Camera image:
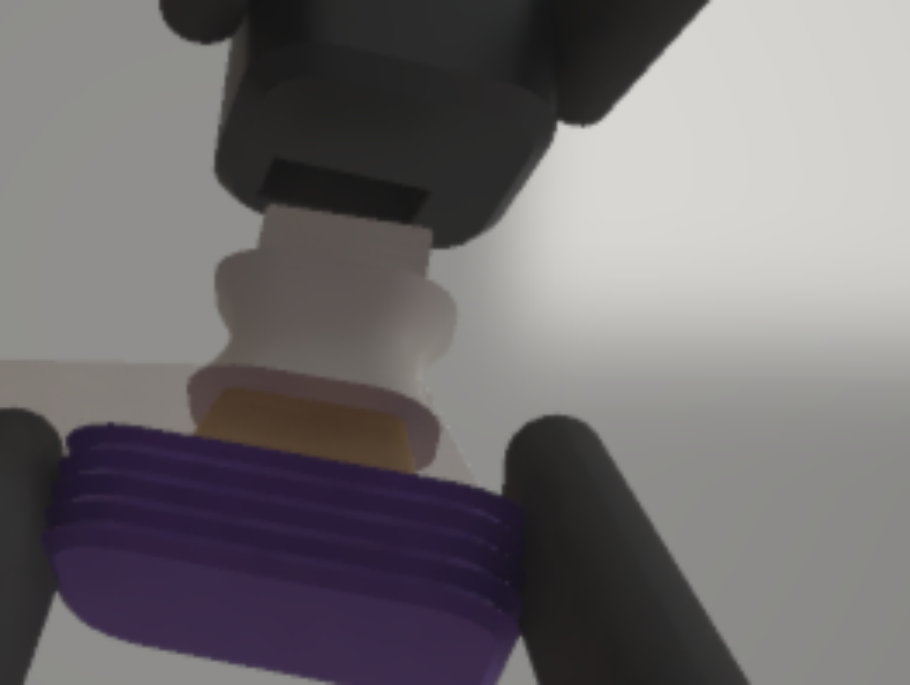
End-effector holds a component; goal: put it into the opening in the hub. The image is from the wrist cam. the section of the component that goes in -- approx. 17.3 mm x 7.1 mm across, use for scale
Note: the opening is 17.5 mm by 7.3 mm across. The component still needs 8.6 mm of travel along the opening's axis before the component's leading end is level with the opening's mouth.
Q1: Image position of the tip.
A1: [348, 233]
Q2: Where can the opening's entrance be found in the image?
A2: [342, 193]
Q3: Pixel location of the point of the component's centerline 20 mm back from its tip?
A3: [315, 403]
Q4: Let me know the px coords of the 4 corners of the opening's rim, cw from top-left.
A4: [273, 158], [428, 191], [408, 227], [258, 196]
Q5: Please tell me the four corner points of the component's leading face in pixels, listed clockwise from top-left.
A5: [271, 204], [429, 228], [424, 262], [271, 239]
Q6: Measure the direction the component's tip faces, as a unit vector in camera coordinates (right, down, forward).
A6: [0.20, -0.85, 0.49]
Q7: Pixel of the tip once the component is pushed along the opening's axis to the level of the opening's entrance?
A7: [353, 168]
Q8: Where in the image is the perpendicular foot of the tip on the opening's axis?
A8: [337, 258]
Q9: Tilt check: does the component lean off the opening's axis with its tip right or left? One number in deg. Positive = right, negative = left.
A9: 6
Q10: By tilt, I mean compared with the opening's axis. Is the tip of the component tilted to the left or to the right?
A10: The tip is tilted to the right.
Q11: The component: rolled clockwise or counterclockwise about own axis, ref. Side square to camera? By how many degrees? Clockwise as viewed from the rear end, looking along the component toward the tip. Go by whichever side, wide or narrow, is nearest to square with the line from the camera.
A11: 4 deg counterclockwise
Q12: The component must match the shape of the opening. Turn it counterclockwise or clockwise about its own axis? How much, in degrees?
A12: 13 deg clockwise
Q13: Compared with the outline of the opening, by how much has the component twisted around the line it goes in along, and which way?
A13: Anticlockwise, 13°.
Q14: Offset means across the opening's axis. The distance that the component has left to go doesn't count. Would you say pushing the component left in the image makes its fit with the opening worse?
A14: No
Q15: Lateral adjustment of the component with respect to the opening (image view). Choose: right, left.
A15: Left
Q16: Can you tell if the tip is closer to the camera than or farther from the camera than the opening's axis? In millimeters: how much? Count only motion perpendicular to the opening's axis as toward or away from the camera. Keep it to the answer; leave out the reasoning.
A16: 4.8 mm closer
